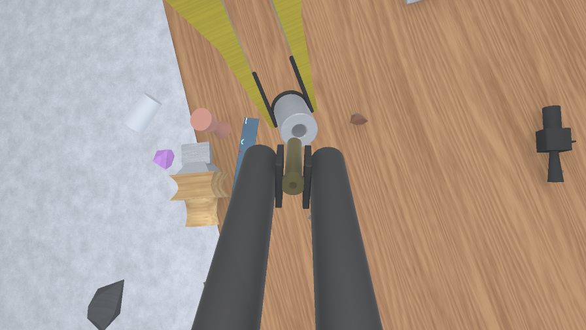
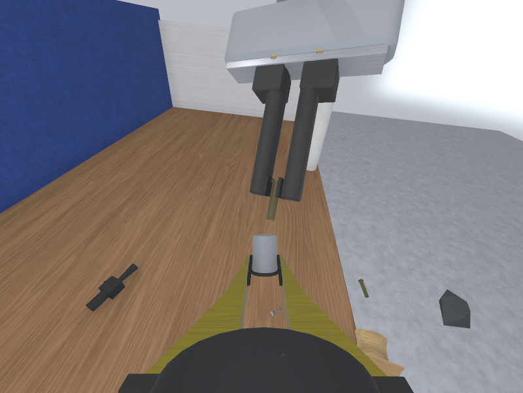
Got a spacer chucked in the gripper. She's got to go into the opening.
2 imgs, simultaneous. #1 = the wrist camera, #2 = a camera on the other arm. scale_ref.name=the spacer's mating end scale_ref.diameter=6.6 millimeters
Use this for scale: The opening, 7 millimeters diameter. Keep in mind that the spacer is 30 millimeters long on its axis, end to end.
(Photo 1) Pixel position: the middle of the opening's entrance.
(299, 131)
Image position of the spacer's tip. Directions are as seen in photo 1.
(294, 144)
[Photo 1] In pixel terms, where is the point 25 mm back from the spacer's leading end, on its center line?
(293, 177)
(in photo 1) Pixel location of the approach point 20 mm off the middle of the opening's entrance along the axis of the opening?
(308, 153)
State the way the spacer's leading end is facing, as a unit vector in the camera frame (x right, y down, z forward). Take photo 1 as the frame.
[0.02, -0.55, 0.84]
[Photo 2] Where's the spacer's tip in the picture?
(270, 219)
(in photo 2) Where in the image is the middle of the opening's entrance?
(264, 235)
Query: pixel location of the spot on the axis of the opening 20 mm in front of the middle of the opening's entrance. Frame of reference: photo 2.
(264, 208)
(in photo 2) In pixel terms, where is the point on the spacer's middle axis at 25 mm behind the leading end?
(276, 186)
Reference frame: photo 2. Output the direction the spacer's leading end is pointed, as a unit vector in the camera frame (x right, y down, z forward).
[-0.18, 0.98, -0.03]
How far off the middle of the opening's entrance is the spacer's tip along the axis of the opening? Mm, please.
11.4 mm
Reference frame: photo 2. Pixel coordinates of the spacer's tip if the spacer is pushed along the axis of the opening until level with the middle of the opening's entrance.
(270, 235)
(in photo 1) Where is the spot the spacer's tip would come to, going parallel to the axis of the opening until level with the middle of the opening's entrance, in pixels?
(290, 132)
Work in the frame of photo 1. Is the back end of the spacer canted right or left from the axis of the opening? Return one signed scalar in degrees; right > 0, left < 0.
-11
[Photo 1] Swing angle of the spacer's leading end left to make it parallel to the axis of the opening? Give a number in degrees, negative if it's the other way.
11
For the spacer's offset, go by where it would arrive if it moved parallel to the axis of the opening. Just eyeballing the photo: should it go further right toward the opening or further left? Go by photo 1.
It should go further right.
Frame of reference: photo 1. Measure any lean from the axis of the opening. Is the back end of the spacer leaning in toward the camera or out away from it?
toward
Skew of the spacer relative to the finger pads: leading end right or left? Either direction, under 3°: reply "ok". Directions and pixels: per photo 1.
ok
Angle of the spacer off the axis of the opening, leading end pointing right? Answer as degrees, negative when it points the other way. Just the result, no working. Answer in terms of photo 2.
-11
